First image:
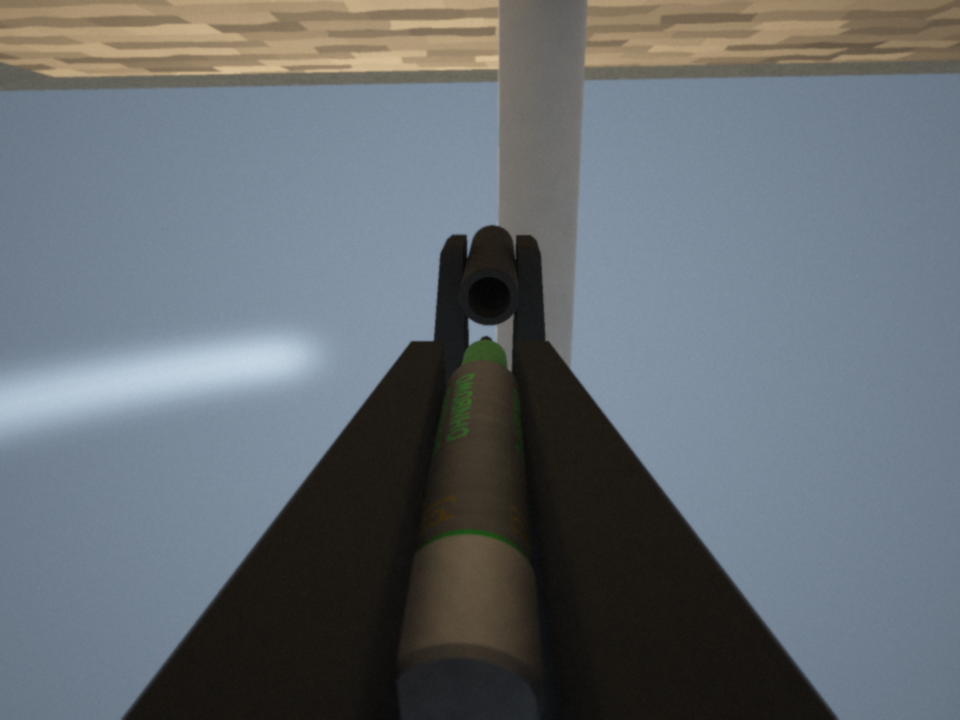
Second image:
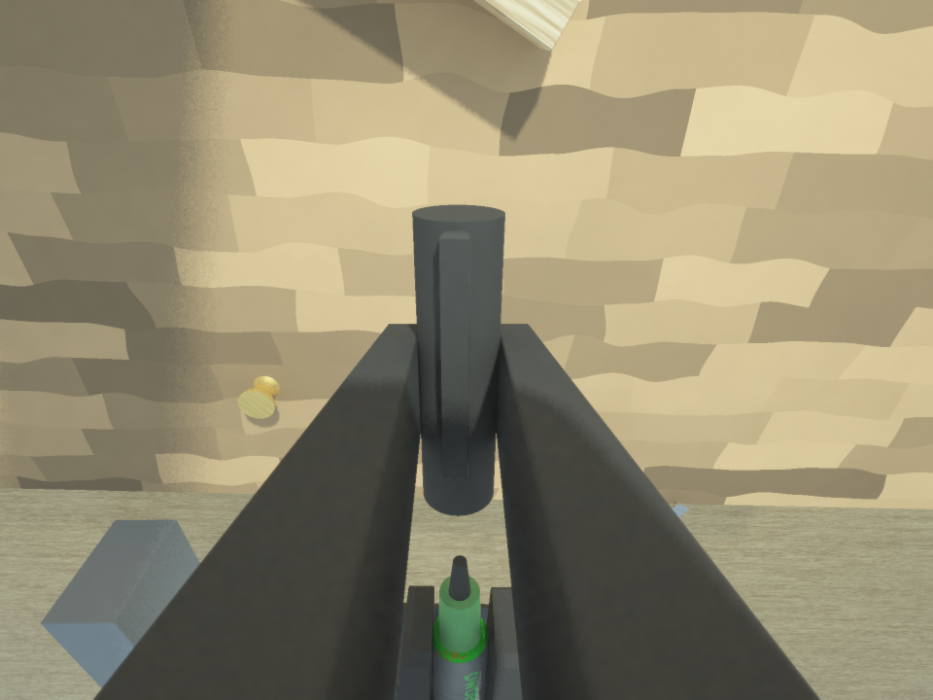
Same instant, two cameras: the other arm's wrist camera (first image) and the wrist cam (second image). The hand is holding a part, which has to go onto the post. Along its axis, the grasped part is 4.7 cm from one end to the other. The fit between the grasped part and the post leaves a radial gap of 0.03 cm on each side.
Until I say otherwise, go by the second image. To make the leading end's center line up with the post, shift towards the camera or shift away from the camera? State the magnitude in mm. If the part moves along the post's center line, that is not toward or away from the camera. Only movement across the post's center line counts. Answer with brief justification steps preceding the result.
The second image: leading end at [458, 491], post at [459, 561]
The first image: leading end at [488, 297], post at [486, 342]
Let g be the gap along the axis, d the offset away from the second image's camera, and s the offset to the right in the second image
s ≈ -0.3 mm
In the second image it looks 11.1 mm out along the axis: 0.65 g + 0.76 d = 11.1
In the first image it looks 8.9 mm out along the axis: 0.39 g + 0.92 d - 0.05 s = 8.9
Solving: g = 11.5 mm, d = 4.8 mm
Answer: towards, 4.8 mm

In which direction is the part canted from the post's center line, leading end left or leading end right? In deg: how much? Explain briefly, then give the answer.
Leading end at [458, 491]
30 mm back along its center line: [458, 332]
If it were straight, that would be at [458, 332]
The difference has a component of 0.0 px left
At about 6.86 px/mm, that's 0.0 / 6.86 = 0.0 mm
Its back end leans asin(0.0 / 30) = 0° that way
Answer: 0°
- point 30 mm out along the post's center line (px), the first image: [489, 293]
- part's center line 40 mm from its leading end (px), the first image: [492, 252]
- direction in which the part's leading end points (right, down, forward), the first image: [-0.04, 0.42, -0.91]
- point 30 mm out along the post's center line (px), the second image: [460, 416]
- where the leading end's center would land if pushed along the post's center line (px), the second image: [458, 539]
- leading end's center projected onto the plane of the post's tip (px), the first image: [487, 317]

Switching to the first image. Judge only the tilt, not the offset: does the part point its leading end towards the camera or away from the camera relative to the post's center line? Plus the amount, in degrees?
0°
